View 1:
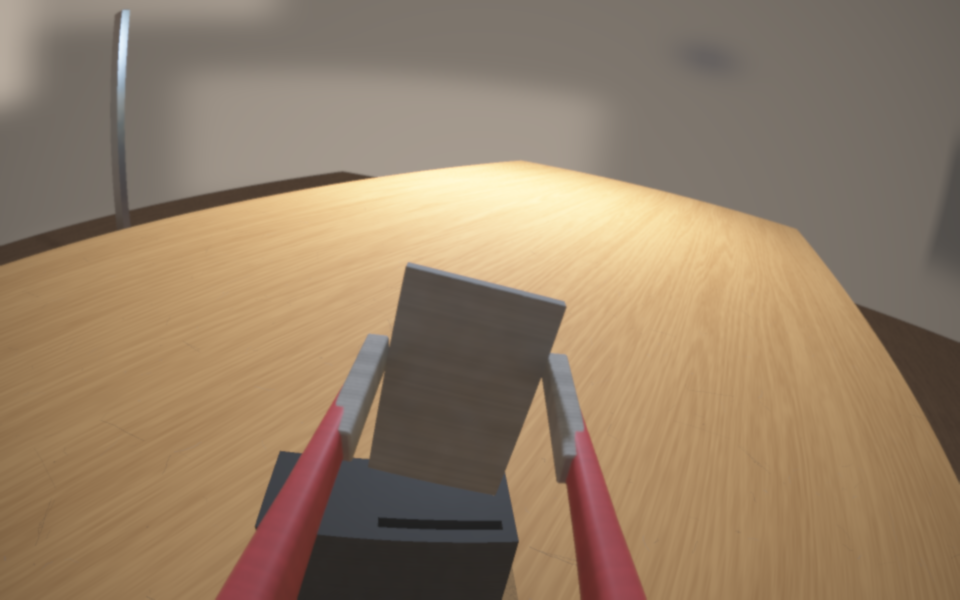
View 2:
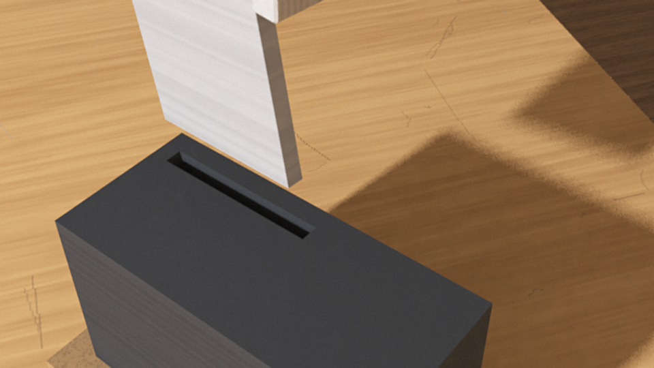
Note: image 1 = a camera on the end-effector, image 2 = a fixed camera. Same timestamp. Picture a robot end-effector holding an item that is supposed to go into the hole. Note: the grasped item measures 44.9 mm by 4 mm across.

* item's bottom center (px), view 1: (432, 479)
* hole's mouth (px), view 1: (440, 524)
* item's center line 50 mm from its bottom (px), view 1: (466, 358)
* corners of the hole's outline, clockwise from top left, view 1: (378, 517), (501, 520), (503, 529), (377, 527)
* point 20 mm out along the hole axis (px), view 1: (444, 488)
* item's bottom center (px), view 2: (229, 147)
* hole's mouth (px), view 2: (237, 192)
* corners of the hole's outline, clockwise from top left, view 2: (166, 160), (179, 151), (315, 227), (302, 239)
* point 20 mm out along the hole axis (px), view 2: (231, 129)
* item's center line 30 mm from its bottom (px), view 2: (202, 29)
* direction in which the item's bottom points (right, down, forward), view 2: [0.12, 0.79, 0.60]
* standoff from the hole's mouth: 19.6 mm
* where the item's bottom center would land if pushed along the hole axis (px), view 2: (236, 210)
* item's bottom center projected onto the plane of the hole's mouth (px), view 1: (429, 515)
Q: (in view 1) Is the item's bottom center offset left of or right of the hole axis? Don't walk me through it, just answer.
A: left
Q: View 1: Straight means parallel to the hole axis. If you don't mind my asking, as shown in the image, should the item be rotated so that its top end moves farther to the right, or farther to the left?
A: Its top end should move 8.0° farther to the left.
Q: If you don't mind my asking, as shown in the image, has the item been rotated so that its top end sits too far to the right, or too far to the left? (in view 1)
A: Its top end sits 8.0° too far to the right.
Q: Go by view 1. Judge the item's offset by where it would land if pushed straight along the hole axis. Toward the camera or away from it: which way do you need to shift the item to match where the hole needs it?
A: Toward
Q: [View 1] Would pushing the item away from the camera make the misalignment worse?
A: Yes
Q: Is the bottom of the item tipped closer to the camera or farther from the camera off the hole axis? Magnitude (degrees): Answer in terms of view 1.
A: closer, 0.9 deg
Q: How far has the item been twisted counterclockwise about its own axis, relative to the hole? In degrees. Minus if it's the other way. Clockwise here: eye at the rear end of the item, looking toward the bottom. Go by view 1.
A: -7.0
